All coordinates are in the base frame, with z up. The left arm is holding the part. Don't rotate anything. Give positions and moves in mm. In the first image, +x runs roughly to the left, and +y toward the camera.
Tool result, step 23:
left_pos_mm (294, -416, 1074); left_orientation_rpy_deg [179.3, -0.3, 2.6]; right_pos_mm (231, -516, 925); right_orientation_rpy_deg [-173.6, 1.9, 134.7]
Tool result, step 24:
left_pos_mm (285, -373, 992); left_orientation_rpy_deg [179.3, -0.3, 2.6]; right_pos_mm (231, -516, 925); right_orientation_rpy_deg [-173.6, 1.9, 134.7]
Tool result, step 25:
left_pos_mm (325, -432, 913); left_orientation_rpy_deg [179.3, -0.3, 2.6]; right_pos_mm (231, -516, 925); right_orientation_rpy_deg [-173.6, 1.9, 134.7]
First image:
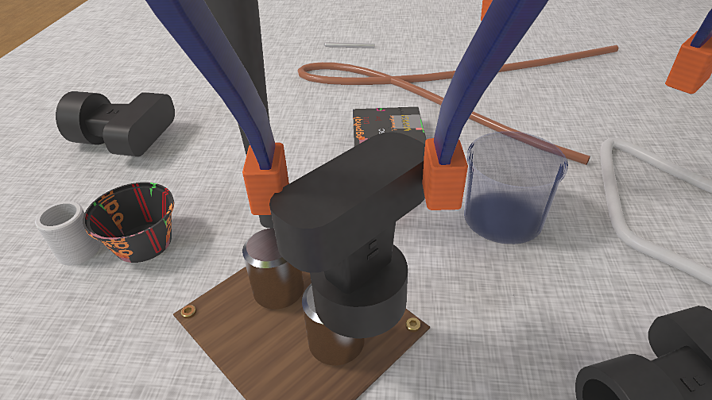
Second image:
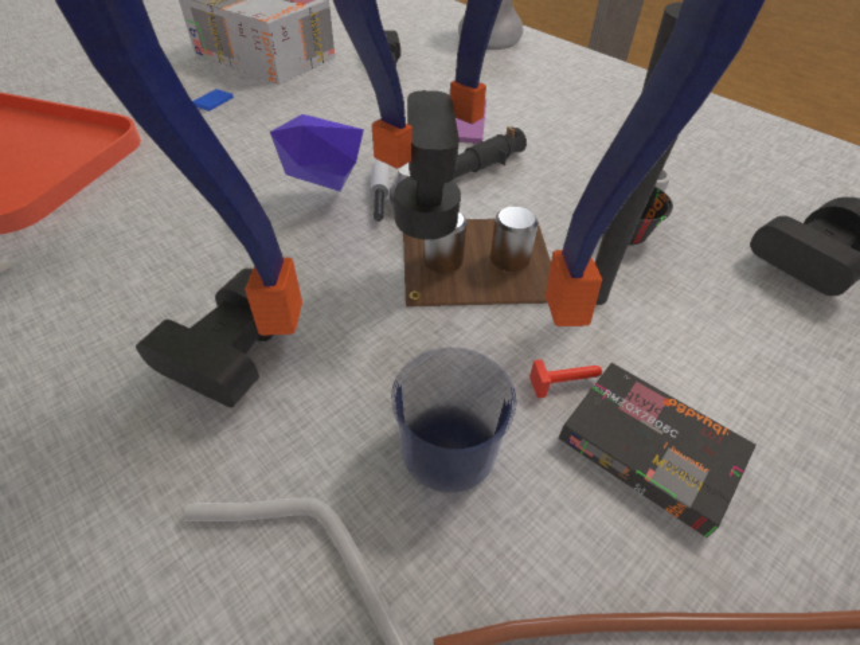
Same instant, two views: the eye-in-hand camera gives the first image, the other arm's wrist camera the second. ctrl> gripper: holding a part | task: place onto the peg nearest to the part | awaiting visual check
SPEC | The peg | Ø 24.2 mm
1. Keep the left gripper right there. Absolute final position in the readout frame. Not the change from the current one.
(325, -432, 913)
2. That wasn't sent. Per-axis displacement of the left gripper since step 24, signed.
(40, -59, -79)
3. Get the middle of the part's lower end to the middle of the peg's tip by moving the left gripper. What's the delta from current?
(11, -4, -3)
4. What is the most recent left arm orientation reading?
[179.3, -0.3, 2.6]
